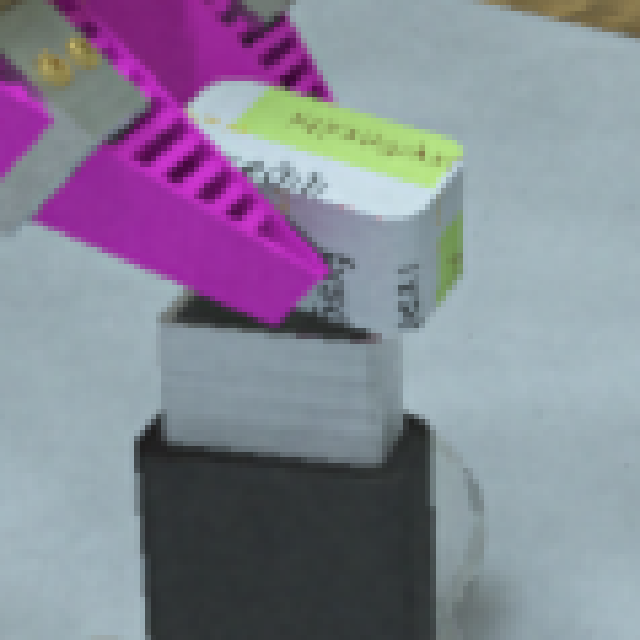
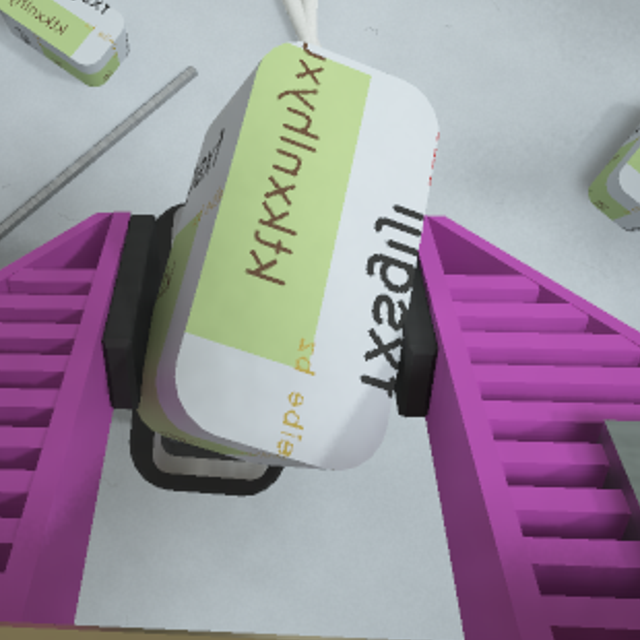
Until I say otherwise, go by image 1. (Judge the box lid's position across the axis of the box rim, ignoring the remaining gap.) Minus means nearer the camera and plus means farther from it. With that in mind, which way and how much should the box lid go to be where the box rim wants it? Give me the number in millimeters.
+4.3 mm

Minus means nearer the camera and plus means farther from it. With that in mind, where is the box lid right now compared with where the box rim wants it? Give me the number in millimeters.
-4.3 mm

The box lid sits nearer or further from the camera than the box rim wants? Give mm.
Nearer, 4.3 mm.

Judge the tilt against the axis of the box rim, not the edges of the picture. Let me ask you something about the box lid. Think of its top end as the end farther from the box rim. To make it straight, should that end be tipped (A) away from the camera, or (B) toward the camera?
A

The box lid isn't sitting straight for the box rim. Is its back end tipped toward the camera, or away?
Toward

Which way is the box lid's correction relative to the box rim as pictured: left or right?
Left

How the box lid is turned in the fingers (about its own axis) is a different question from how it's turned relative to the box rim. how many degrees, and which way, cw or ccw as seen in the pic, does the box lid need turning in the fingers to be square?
14° ccw

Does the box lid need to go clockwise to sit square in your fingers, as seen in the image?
No

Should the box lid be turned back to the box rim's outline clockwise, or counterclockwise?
counterclockwise

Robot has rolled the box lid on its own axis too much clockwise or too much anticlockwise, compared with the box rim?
clockwise
